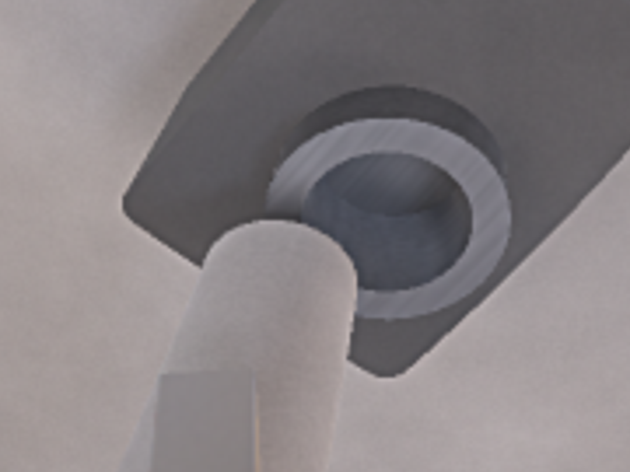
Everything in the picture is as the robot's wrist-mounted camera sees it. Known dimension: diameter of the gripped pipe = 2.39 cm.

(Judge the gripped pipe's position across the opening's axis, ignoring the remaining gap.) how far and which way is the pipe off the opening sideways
14.4 mm left
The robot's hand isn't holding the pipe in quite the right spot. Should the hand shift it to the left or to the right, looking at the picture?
It should shift it to the right.
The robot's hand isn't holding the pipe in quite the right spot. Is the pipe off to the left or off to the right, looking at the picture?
It's off to the left.
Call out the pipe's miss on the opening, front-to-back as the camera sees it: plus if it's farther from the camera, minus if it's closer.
+10.7 mm
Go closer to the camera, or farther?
Closer.
